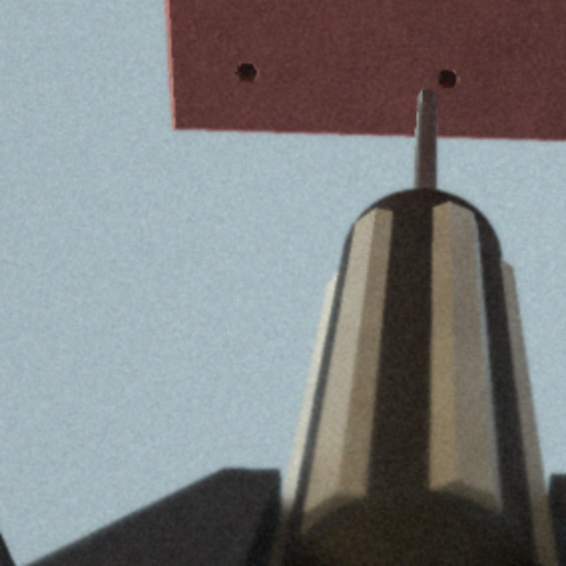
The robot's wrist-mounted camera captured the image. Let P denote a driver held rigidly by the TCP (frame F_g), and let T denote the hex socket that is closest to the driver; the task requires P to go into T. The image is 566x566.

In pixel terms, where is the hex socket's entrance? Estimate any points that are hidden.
(447, 79)
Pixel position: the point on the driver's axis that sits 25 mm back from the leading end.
(426, 133)
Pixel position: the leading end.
(427, 96)
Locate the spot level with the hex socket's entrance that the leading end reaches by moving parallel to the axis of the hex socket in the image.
(427, 87)
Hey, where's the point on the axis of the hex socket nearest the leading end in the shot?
(448, 88)
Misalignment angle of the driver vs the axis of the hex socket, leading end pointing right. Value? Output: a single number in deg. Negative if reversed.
1
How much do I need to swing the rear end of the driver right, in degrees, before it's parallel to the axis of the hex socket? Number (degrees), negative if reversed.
1
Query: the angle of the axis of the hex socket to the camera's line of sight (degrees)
14 degrees
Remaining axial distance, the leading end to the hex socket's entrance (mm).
Can't tell exactly from nearly end-on: about 0 to 24 mm. A look from the side would settle it.
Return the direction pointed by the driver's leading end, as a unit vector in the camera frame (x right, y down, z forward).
[-0.07, -0.37, 0.93]
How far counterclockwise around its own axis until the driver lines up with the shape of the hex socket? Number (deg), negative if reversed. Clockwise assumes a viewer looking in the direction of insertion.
0
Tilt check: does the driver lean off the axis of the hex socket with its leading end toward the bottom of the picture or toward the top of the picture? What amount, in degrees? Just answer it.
Down, 1 degree
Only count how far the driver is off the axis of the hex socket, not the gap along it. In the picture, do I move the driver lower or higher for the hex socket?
Move it higher in the picture.
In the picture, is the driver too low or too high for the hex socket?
It's too low in the picture.
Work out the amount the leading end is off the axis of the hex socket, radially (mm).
4 mm
